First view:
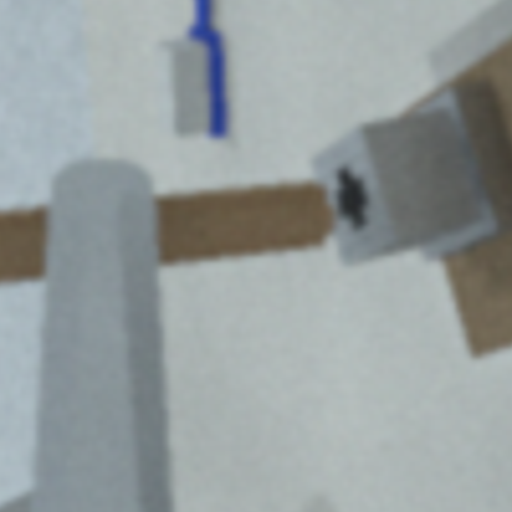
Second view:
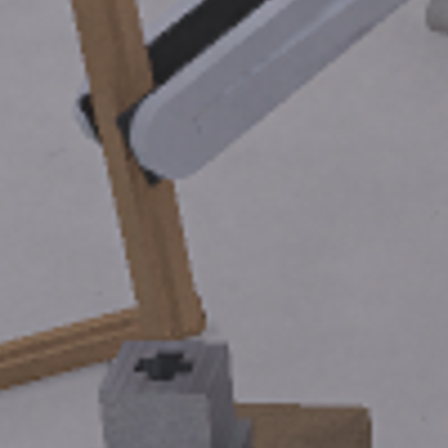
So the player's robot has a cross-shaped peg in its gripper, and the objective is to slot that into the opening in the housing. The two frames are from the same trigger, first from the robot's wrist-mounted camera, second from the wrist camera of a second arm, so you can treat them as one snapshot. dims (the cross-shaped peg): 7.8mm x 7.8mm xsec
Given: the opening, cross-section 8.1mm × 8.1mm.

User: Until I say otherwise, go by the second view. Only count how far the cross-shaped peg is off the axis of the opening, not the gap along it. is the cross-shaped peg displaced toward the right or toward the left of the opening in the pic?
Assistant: toward the right
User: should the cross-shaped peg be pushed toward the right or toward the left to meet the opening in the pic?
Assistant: toward the left
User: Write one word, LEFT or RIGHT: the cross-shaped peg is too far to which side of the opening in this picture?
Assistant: RIGHT
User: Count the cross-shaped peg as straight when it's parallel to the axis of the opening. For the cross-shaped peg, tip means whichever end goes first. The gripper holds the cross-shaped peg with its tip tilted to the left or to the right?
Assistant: The tip is tilted to the right.
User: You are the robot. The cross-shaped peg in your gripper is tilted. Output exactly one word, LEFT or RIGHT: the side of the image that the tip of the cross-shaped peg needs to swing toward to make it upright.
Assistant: LEFT
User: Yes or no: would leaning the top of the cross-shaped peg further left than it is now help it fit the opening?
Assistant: no
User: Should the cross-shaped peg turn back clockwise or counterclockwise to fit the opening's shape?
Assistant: counterclockwise
